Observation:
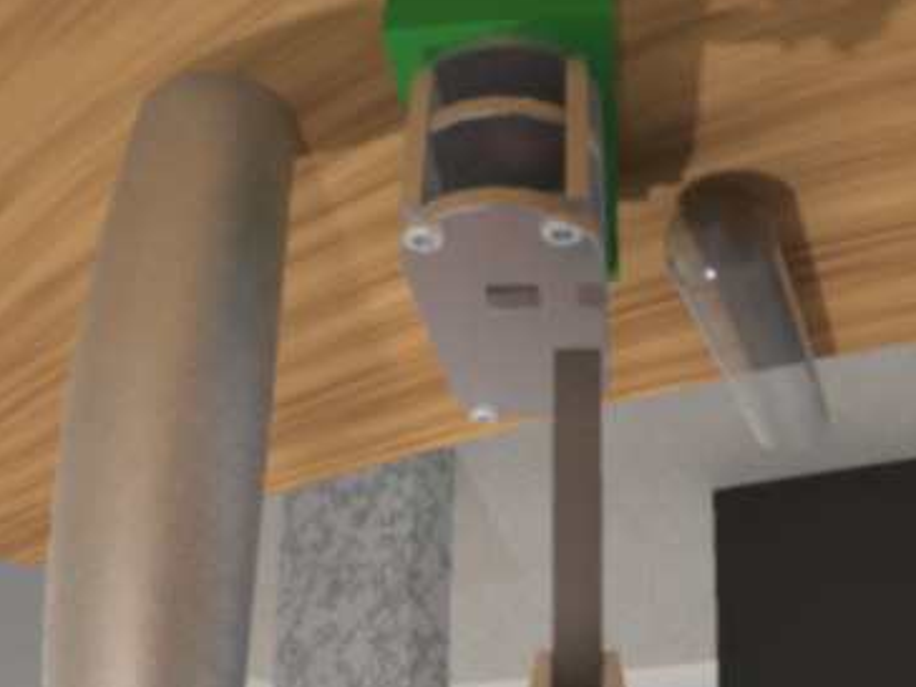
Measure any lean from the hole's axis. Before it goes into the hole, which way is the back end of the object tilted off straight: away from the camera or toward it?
The back end is tilted 2° away from the camera.

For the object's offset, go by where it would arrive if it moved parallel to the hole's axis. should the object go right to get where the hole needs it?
no

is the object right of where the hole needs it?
yes
